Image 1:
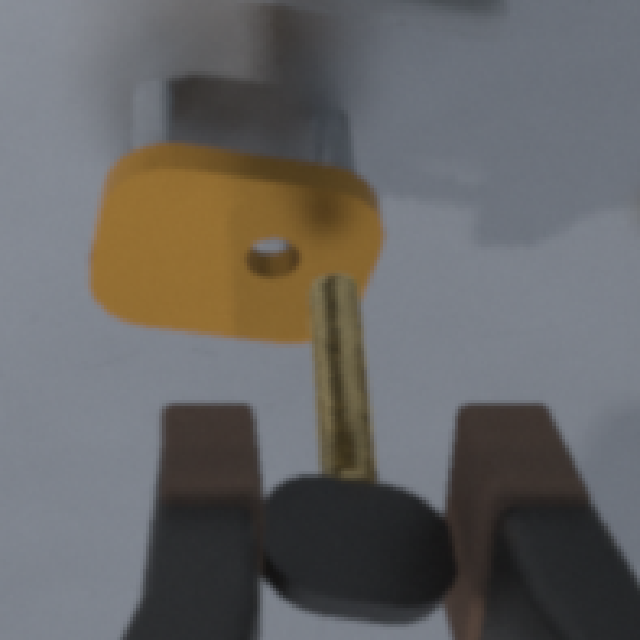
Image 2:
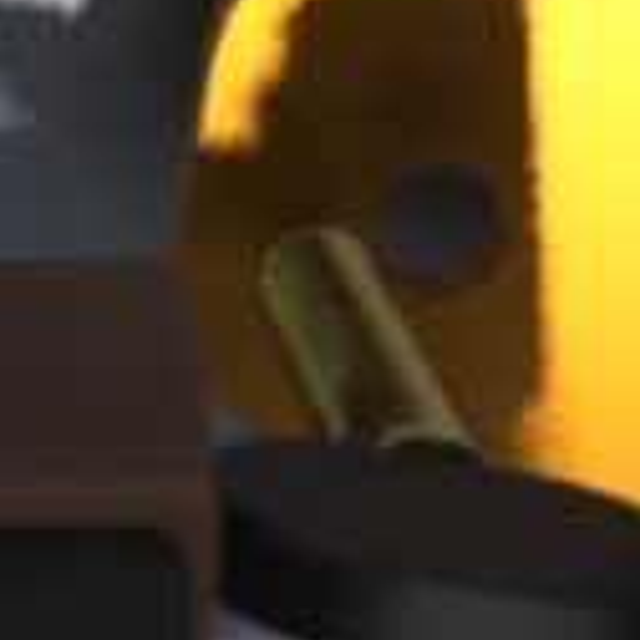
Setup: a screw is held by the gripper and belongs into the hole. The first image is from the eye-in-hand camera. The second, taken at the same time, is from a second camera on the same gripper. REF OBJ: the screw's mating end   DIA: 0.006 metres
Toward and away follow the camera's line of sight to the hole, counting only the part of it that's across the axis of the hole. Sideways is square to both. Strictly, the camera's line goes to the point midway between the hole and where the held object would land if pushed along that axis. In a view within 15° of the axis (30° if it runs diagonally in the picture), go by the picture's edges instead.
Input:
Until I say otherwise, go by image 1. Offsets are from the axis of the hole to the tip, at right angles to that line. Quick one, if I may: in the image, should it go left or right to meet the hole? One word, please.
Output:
left
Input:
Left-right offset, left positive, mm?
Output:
-6.8 mm
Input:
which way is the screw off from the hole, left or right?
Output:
right
